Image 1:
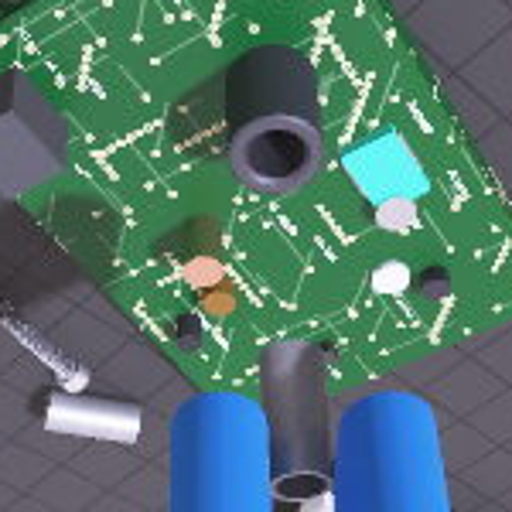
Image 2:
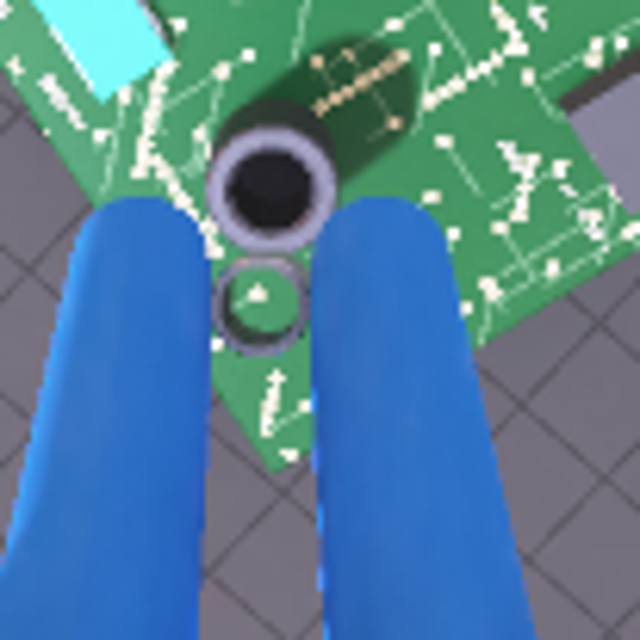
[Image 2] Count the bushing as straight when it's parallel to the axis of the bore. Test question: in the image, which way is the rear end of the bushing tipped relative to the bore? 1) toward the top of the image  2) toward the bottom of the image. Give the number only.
1
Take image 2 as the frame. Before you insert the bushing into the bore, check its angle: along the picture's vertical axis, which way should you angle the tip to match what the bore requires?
Up
